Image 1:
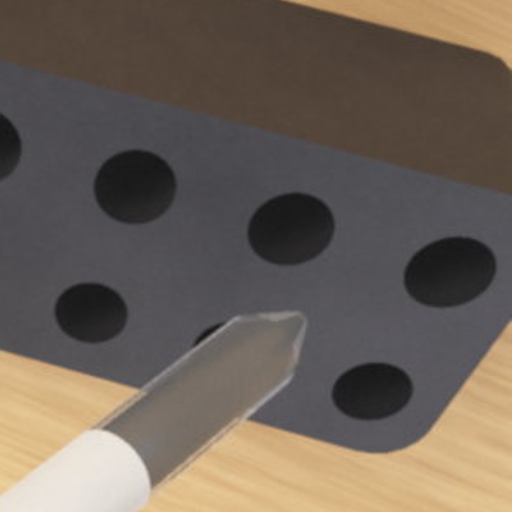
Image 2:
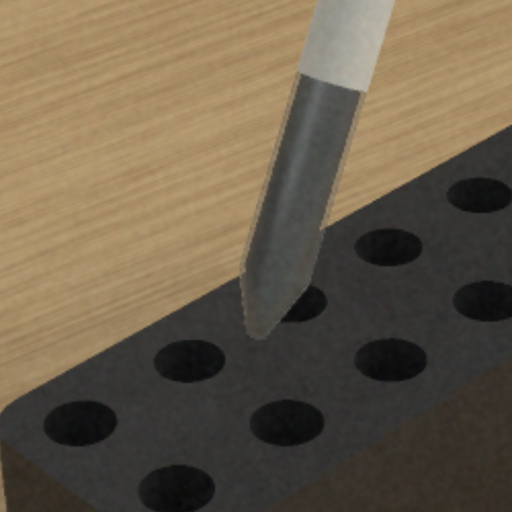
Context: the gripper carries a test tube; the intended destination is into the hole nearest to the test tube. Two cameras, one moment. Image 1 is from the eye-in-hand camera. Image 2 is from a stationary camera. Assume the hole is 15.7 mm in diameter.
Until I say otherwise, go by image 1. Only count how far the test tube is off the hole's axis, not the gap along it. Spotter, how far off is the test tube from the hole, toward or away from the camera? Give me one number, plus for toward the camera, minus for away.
-5.8 mm

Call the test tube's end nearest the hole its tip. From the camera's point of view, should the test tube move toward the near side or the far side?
Toward the near side.

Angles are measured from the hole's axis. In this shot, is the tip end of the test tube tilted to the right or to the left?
It's tilted to the right.

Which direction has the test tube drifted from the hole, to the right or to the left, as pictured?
It has drifted to the right.

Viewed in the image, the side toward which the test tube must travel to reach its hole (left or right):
Left
